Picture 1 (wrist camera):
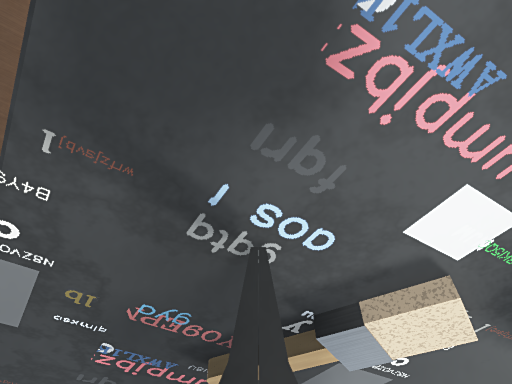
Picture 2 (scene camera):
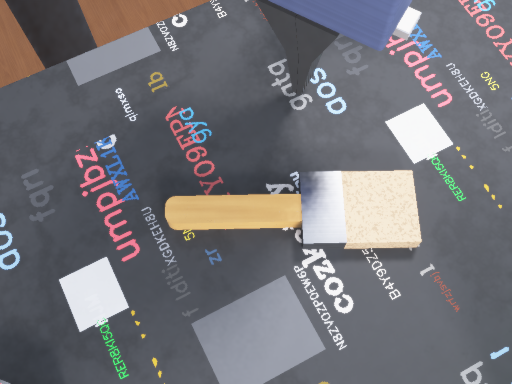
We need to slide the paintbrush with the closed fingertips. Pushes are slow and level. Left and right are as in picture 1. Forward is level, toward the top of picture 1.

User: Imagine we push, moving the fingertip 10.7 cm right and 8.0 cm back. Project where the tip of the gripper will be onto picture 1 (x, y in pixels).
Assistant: (447, 347)

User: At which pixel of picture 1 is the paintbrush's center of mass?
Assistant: (344, 341)

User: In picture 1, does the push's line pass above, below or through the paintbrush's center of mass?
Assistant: Above it

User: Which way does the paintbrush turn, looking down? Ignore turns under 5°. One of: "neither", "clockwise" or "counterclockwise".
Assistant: clockwise
